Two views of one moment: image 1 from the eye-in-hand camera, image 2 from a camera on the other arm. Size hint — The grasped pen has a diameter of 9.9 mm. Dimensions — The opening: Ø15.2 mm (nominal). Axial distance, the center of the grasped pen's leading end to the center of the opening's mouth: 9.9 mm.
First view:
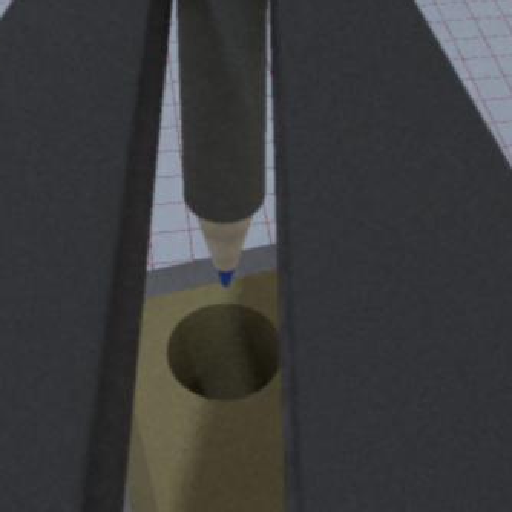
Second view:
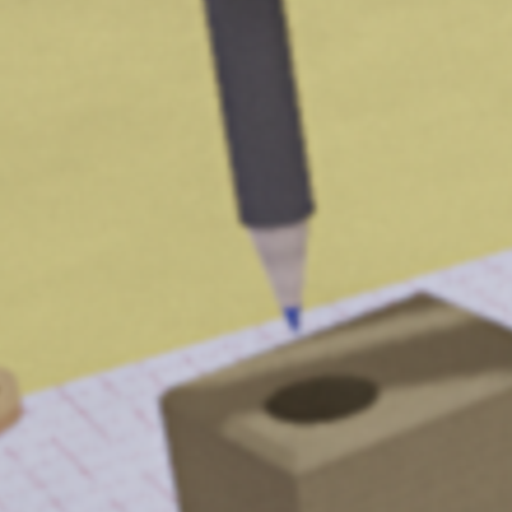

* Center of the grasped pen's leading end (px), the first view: (225, 284)
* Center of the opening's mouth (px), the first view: (224, 349)
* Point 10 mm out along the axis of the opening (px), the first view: (224, 296)
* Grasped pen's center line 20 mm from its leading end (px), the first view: (224, 166)
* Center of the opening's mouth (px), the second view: (321, 399)
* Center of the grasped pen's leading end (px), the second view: (295, 331)
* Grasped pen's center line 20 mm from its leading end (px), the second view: (272, 183)
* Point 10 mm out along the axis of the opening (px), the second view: (310, 328)
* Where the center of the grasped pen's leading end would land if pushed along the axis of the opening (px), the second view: (306, 402)
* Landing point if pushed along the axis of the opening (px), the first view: (226, 336)
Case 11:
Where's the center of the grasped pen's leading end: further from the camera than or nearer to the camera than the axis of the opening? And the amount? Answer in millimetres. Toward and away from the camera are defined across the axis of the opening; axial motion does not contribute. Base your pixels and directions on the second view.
0.3 mm nearer
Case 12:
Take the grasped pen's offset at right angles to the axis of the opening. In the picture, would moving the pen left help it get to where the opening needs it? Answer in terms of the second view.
No
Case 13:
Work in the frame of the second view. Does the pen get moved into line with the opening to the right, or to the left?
right
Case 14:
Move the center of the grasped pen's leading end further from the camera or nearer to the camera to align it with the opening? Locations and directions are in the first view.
Nearer
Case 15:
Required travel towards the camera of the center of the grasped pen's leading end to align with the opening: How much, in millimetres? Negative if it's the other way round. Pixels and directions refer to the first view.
2.0
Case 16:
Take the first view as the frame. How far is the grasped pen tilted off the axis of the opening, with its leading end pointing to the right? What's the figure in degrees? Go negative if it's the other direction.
0
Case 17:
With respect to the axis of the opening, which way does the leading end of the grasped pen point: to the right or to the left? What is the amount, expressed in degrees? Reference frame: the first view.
0 deg
